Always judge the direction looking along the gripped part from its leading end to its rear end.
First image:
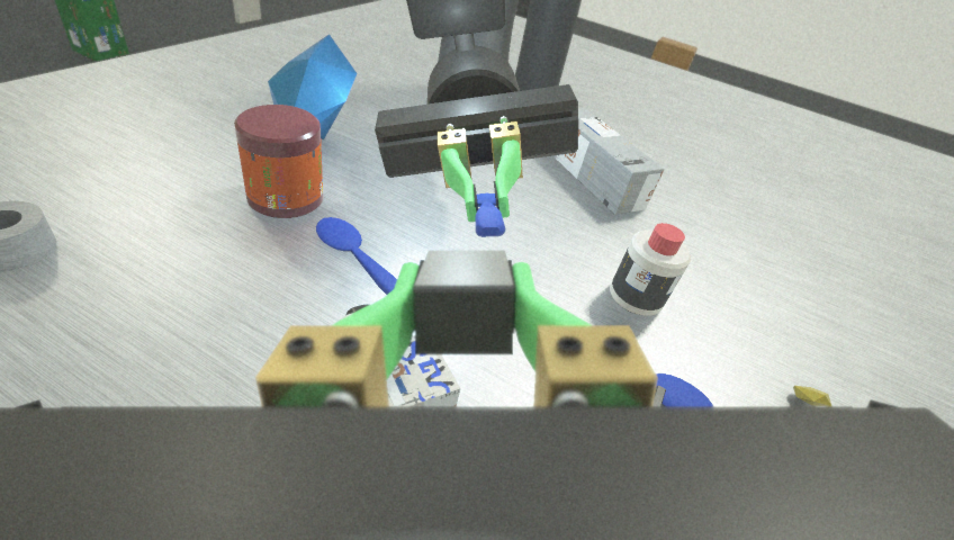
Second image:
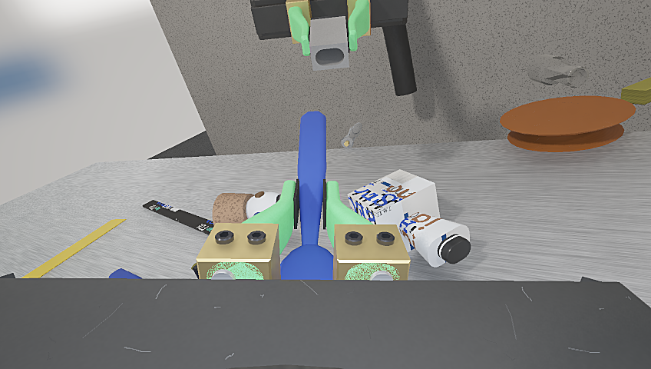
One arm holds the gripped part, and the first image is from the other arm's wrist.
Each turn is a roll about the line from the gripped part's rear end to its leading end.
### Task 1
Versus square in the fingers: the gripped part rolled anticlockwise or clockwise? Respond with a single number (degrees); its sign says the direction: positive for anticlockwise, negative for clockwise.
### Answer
-5
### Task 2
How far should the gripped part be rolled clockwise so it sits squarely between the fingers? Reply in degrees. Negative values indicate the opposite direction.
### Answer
-5
